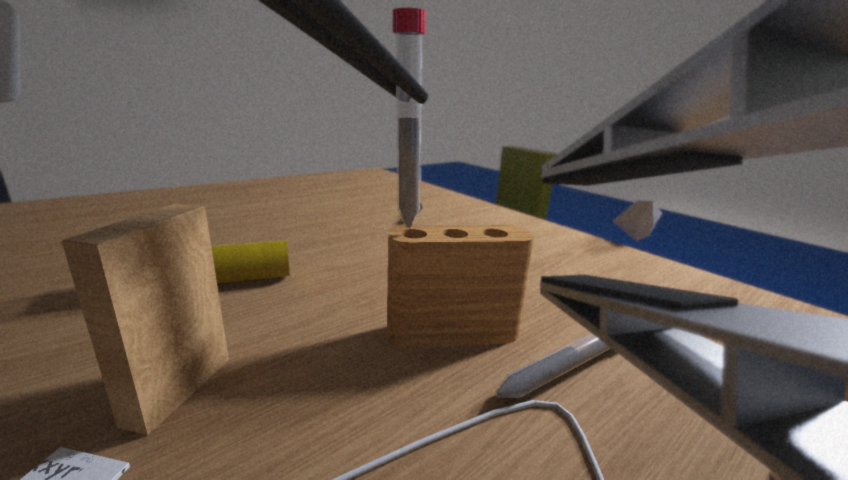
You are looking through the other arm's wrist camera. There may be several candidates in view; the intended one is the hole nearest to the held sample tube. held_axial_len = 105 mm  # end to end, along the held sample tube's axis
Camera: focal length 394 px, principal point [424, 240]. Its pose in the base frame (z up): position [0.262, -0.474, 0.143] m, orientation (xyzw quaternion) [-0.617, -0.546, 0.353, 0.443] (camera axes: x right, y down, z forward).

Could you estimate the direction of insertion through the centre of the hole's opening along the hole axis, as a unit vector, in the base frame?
[0.00, 0.00, -1.00]

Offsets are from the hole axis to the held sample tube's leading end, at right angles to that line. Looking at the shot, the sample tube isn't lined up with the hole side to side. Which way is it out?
Left

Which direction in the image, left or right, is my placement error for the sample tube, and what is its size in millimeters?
Left, 2.9 mm

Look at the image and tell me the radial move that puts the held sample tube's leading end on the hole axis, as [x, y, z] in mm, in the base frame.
[-1.1, 3.1, 0.0]

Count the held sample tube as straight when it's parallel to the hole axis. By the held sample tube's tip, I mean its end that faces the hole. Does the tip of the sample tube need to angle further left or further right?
Further left

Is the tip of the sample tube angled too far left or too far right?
Too far right

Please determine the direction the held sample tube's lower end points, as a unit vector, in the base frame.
[-0.01, 0.03, -1.00]

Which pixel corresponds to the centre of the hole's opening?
[413, 233]

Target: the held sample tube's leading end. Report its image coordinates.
[408, 227]

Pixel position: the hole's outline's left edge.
[400, 233]

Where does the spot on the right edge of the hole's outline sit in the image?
[427, 234]

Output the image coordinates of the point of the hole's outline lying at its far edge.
[413, 229]

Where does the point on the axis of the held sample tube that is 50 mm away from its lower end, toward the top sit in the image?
[408, 135]

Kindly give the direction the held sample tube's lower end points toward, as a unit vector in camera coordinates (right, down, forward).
[-0.02, 0.93, 0.37]

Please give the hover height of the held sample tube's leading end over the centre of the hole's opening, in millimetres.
3.8 mm

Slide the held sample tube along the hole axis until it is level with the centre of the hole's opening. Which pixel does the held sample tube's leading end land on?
[408, 234]
